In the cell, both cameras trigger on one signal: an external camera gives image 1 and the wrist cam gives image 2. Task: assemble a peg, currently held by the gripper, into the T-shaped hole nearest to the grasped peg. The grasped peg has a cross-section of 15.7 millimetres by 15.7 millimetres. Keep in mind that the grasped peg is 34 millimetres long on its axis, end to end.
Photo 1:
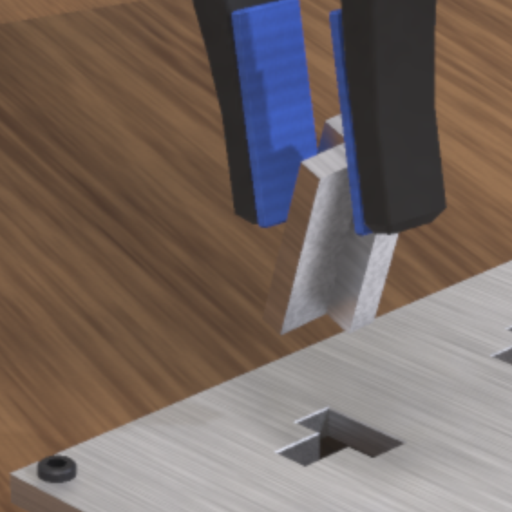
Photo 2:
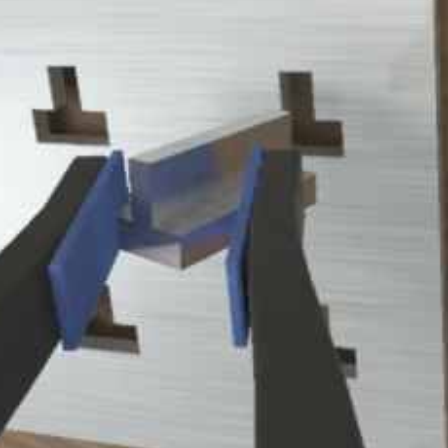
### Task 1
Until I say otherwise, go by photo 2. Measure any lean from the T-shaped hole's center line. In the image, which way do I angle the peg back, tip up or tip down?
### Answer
Tip up

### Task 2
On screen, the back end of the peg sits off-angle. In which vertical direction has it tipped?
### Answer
Up

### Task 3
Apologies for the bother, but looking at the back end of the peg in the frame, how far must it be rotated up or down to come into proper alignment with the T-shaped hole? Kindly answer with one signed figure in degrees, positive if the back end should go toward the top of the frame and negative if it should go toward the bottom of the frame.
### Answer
-4°

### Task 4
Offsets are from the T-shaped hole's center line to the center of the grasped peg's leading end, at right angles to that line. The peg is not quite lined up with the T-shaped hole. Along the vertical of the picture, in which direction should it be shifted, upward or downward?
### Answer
Downward

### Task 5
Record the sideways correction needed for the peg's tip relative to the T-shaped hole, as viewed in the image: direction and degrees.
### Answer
Left, 20°

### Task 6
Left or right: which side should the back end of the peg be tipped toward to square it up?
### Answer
Right

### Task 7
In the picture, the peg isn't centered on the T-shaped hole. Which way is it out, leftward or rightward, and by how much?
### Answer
Rightward, 4.2 mm

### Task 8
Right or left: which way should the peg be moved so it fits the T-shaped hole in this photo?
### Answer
left

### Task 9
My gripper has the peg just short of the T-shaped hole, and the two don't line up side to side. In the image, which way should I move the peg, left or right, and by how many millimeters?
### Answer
Left, 4.2 mm
